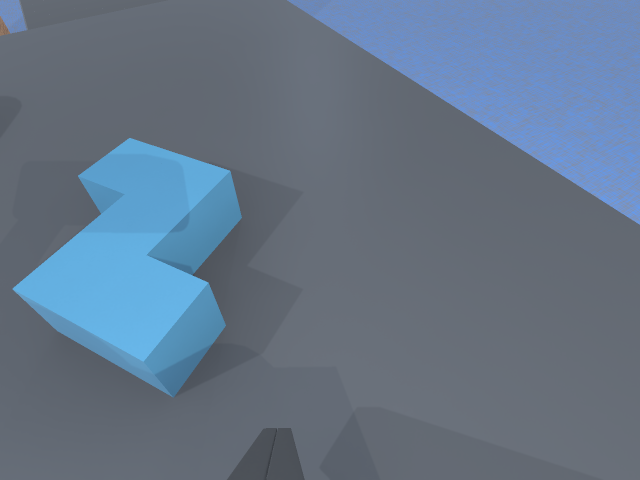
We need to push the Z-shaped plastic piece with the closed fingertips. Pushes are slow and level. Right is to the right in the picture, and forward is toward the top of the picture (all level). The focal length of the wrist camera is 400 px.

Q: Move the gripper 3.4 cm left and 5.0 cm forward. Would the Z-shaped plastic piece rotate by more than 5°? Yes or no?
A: No

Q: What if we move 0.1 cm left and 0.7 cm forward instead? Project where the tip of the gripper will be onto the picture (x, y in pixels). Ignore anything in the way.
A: (277, 427)

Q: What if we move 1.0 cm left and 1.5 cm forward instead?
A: (246, 397)

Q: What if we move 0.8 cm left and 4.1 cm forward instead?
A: (263, 314)
